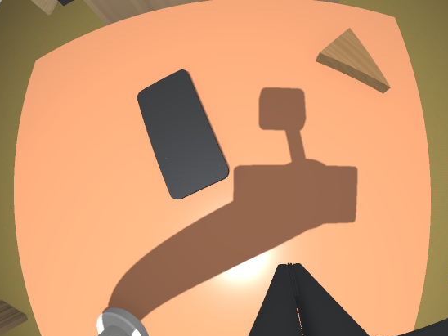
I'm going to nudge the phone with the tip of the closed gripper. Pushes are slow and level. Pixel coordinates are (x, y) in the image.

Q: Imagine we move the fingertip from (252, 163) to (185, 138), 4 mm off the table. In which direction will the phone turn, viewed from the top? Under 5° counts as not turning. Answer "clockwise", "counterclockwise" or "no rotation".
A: clockwise
